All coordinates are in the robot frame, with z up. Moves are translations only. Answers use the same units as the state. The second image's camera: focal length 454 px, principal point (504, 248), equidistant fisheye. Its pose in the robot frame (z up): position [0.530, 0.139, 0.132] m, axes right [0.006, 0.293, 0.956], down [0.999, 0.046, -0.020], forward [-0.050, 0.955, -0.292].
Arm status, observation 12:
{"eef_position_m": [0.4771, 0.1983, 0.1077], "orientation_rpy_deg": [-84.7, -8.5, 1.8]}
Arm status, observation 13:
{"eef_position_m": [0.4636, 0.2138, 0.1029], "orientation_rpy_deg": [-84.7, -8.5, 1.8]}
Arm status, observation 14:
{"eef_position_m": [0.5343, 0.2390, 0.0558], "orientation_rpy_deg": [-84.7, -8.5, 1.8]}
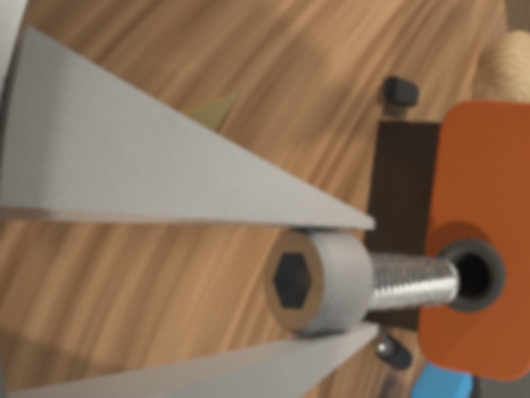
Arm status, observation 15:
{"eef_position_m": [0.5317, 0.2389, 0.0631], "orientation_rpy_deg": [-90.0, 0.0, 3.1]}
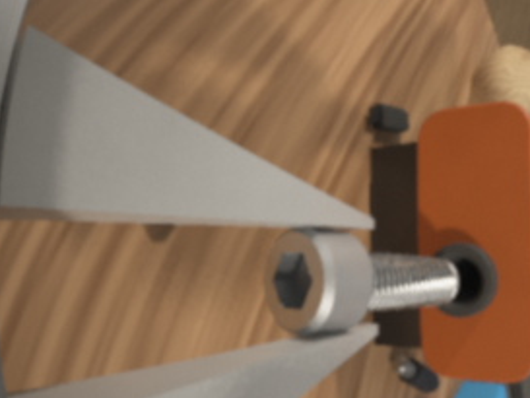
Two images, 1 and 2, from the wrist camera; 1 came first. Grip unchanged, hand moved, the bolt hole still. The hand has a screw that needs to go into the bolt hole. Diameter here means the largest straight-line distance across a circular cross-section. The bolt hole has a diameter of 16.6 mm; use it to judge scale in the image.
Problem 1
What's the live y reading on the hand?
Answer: 0.2389 m
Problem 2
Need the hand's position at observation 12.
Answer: [0.4771, 0.1983, 0.1077]
